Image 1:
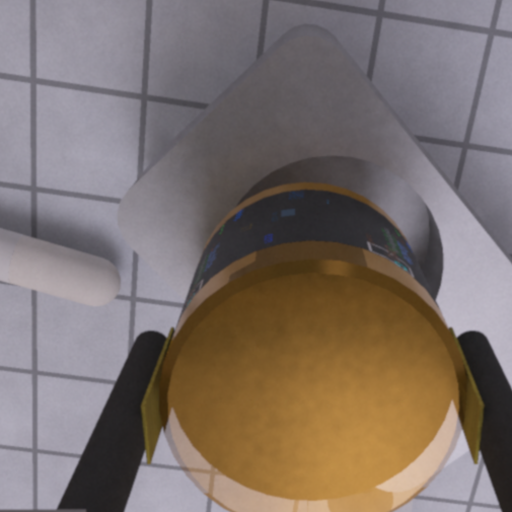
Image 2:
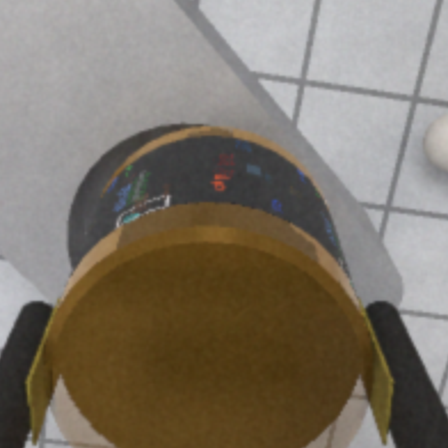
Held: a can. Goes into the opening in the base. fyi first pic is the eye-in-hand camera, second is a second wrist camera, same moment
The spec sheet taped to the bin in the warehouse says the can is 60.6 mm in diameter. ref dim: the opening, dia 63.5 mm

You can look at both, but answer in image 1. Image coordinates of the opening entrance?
(330, 269)

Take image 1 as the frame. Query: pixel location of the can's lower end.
(307, 291)

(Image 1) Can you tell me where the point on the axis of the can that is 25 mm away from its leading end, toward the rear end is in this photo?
(309, 325)

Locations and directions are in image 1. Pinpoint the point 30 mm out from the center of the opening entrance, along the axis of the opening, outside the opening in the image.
(334, 310)

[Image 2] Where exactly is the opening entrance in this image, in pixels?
(186, 244)

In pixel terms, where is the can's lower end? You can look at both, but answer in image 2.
(212, 243)

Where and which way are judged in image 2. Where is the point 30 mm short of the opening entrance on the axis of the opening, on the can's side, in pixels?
(184, 289)

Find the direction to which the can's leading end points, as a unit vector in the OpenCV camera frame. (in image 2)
[0.02, -0.46, 0.89]

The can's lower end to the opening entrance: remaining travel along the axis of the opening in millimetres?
8.5 mm

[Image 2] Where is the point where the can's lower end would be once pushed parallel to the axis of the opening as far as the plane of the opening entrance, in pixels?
(212, 232)

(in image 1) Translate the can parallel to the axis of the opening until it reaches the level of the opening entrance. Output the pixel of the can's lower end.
(307, 280)

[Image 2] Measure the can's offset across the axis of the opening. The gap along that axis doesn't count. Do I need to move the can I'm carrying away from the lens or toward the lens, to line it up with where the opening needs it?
I need to move it away from the lens.

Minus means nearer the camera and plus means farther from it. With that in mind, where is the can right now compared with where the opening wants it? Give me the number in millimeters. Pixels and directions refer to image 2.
-3.5 mm

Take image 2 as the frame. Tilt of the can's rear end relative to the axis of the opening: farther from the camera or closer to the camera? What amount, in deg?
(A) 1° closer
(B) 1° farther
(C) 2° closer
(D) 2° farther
D

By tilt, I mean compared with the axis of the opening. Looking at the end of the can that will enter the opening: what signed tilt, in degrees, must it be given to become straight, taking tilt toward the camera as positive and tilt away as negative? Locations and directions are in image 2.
-2°

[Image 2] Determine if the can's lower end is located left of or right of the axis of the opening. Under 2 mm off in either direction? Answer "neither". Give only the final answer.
right

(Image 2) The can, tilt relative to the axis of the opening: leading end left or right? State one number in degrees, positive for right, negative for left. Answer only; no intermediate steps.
+1

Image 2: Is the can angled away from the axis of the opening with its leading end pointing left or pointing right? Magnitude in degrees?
1° right
